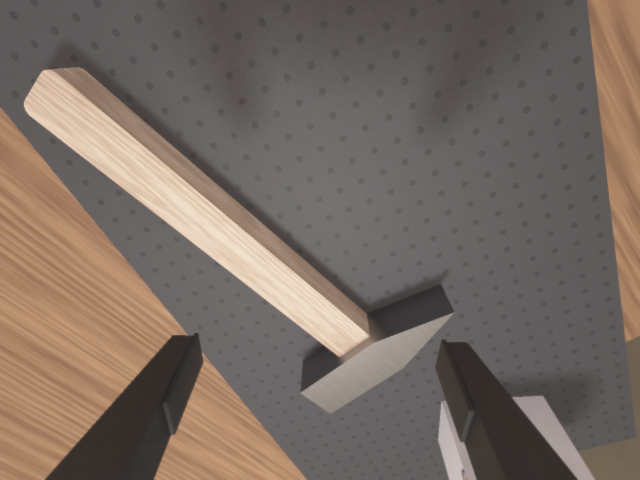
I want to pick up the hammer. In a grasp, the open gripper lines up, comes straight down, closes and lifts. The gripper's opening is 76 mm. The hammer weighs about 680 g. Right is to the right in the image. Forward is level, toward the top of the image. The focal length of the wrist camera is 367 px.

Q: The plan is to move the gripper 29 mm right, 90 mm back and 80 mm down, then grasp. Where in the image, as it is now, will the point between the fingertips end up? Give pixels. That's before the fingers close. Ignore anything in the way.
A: [367, 363]

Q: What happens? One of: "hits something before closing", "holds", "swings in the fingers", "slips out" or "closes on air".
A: closes on air

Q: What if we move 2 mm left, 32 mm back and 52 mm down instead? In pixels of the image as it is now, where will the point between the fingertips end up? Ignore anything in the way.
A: [316, 321]

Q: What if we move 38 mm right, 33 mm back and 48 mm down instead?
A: [401, 329]

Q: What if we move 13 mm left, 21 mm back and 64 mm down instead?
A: [296, 289]

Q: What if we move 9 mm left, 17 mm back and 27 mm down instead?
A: [297, 332]

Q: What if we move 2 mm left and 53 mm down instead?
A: [317, 264]

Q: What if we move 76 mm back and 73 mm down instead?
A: [321, 356]

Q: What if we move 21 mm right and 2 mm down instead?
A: [385, 346]
